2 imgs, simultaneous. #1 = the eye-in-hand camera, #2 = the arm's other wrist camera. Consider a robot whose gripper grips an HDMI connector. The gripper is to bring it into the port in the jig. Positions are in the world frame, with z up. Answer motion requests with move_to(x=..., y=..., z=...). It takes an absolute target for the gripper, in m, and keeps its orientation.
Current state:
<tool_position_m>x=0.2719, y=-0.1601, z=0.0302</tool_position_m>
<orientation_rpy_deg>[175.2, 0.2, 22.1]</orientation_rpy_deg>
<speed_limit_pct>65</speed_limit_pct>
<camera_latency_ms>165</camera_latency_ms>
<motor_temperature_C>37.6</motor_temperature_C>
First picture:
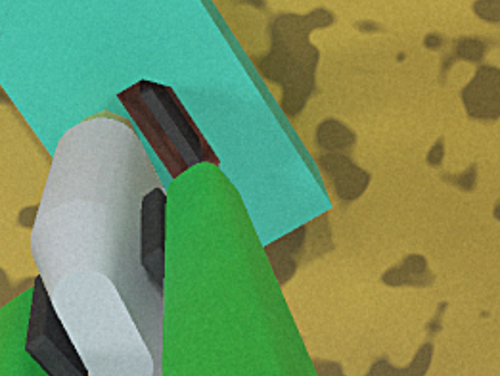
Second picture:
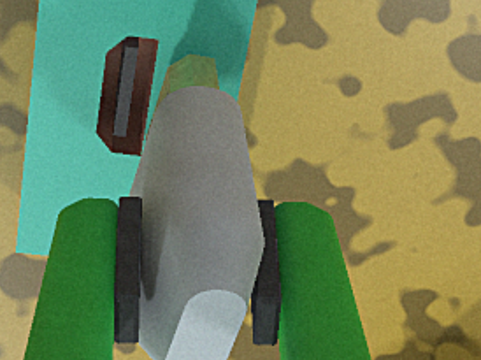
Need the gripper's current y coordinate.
-0.1601

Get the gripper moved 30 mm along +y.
move_to(x=0.2719, y=-0.1301, z=0.0302)

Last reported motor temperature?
37.6 C
